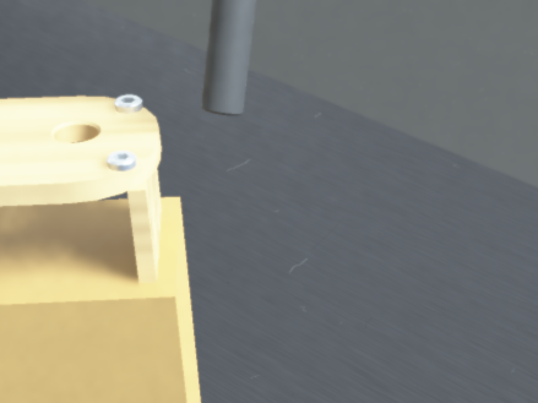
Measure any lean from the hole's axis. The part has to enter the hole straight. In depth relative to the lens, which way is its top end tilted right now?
Away from the lens
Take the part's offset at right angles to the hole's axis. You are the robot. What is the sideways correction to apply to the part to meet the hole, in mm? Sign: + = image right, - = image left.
-24.6 mm
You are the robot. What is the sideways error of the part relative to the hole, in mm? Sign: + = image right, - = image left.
+24.6 mm
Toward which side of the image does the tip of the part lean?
Left
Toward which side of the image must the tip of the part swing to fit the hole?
Right
